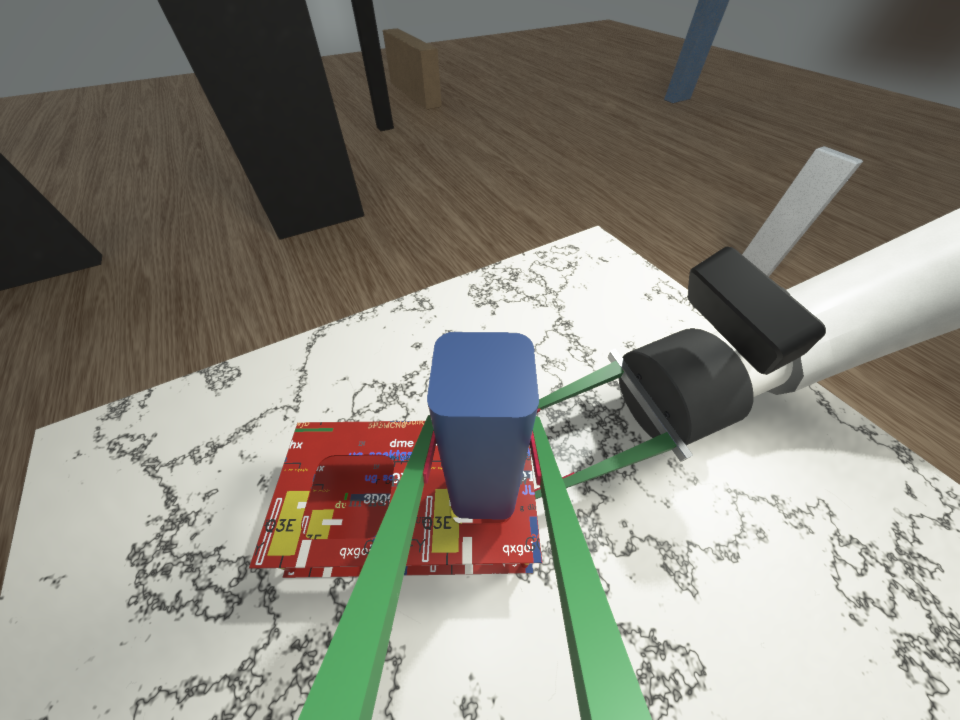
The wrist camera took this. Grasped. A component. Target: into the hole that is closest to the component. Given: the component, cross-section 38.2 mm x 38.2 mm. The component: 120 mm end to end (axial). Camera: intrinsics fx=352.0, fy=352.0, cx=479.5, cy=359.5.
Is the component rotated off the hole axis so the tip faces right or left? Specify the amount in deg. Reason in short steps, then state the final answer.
Tip at (483, 486)
50 mm back along its center line: (483, 452)
If it were straight, that would be at (484, 454)
The difference has a component of 1.1 px left
At about 1.95 px/mm, that's 1.1 / 1.95 = 0.6 mm
Its rear end leans asin(0.6 / 50) = 1° that way, so its tip points right
Answer: Right, 1°
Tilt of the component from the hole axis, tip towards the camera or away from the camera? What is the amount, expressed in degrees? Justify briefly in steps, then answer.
If it were straight, the component would be seen about 18° from end-on
It's seen about 19° from end-on
Its rear end leans 19 - 18 = 1° away from the camera, so its tip points towards the camera
Answer: Towards, 1°
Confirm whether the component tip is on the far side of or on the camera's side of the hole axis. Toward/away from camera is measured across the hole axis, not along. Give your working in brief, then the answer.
Tip at (483, 486), hole at (480, 491)
Gap along the axis ≈ 16.7 mm
Pushed straight in, it lands at (483, 494)
Its miss has a component of 3.0 px towards the camera
Scale that way ≈ 1.54 px/mm
Offset = 3.0 / 1.54 = 1.9 mm
Answer: Camera's side
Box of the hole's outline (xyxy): [450, 463, 511, 523]
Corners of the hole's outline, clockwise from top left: (452, 463), (507, 463), (511, 522), (450, 523)
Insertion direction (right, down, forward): [0.00, 0.61, 0.79]
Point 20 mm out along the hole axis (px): (480, 481)
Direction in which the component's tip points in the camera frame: [0.01, 0.63, 0.78]
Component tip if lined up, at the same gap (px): (480, 483)
